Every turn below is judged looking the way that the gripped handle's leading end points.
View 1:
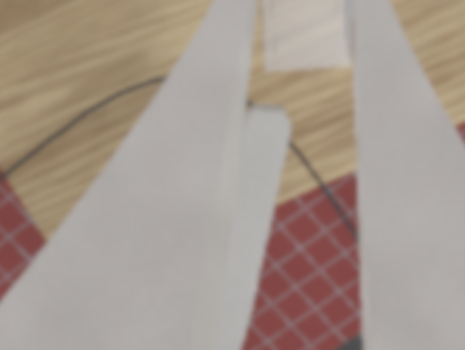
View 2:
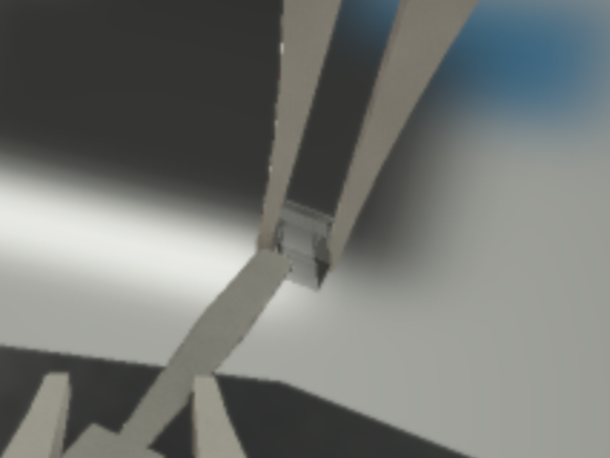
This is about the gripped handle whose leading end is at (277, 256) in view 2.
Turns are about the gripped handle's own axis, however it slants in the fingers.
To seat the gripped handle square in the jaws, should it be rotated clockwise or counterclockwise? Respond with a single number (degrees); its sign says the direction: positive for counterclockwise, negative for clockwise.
18.1
